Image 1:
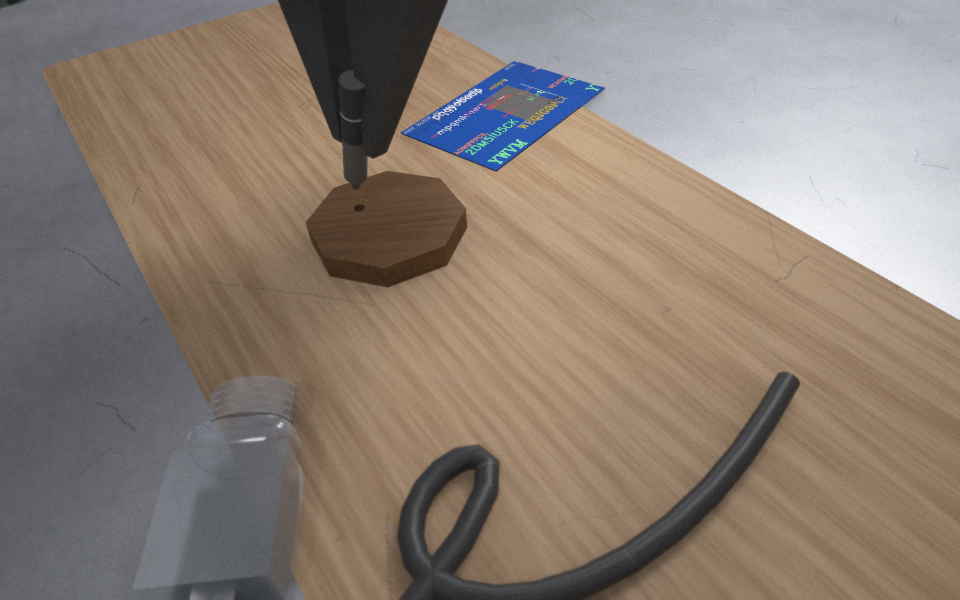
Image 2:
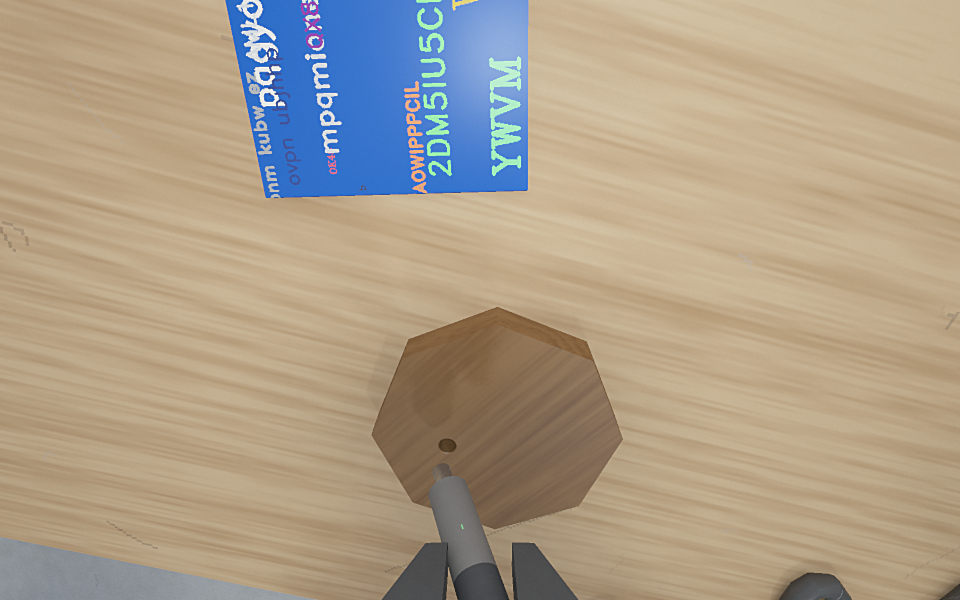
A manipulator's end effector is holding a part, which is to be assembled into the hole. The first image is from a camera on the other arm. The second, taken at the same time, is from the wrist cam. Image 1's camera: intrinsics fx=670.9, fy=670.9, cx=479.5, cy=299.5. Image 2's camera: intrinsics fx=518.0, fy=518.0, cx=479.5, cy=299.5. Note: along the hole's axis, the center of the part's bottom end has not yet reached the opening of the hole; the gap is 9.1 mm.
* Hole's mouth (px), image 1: [359, 207]
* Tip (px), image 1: [355, 185]
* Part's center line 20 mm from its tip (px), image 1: [354, 147]
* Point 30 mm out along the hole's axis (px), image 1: [343, 135]
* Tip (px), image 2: [441, 469]
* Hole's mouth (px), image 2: [447, 446]
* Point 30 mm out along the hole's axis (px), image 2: [432, 555]
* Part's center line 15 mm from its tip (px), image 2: [459, 526]
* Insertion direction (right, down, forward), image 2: [0.03, -0.41, 0.91]
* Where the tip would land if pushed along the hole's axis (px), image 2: [444, 442]
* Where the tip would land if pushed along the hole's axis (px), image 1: [360, 205]
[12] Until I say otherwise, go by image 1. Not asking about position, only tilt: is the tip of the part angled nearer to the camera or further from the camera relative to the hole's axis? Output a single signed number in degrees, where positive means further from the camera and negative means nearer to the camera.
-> 19
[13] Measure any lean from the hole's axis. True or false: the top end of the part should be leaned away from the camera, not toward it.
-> True
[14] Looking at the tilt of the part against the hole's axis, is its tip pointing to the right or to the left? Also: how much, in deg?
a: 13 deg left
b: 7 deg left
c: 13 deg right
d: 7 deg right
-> b
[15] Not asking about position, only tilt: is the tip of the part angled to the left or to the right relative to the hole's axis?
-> Left
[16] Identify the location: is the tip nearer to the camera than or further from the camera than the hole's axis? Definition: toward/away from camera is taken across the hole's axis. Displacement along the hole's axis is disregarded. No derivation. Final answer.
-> Further
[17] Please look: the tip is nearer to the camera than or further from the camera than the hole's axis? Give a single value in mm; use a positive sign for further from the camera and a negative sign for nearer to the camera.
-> 1.1
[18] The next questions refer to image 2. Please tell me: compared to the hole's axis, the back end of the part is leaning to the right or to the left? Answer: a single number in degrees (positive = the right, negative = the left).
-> 20
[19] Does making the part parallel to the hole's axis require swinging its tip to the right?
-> Yes
